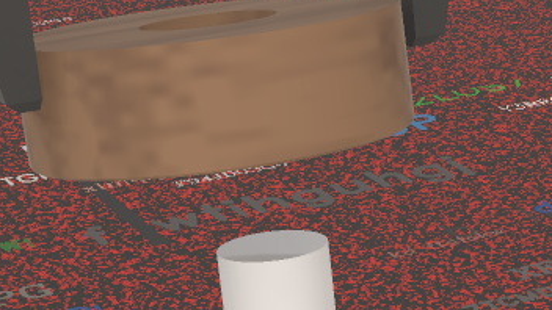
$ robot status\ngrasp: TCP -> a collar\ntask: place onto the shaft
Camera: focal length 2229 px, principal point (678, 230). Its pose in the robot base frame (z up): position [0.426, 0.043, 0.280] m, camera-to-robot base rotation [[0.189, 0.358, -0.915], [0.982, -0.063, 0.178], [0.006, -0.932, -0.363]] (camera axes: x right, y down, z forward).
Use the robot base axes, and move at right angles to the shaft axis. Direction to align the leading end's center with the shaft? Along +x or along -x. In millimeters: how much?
-x, 3.2 mm

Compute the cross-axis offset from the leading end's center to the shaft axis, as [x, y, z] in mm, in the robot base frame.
[-3.2, 3.6, -0.1]

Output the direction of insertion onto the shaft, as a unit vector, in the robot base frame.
[0.10, 0.05, -0.99]

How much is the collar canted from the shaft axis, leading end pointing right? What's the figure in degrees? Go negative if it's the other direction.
+1

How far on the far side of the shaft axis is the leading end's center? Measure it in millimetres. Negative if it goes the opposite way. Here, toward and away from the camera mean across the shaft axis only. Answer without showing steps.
-3.2

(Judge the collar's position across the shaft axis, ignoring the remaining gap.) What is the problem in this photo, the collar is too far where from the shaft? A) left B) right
A

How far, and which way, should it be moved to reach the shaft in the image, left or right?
3.7 mm right

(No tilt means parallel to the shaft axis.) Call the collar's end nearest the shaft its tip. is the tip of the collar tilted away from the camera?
no

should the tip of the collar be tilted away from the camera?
yes

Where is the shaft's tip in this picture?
(272, 245)

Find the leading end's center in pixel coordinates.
(225, 141)

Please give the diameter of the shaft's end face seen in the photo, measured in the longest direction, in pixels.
112 px

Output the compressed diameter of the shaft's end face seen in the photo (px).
30 px

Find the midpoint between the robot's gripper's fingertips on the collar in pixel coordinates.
(215, 69)

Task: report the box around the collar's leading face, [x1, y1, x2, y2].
[30, 107, 413, 181]

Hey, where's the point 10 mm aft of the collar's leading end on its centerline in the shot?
(212, 50)

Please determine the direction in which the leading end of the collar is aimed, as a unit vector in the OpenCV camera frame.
[0.10, 0.97, 0.21]

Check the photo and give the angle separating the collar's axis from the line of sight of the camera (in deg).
82°

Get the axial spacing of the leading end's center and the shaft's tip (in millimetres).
13.1 mm

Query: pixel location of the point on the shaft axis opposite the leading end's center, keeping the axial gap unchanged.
(258, 131)

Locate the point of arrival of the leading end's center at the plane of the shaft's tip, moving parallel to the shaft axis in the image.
(239, 257)

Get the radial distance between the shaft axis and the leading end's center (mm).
4.9 mm
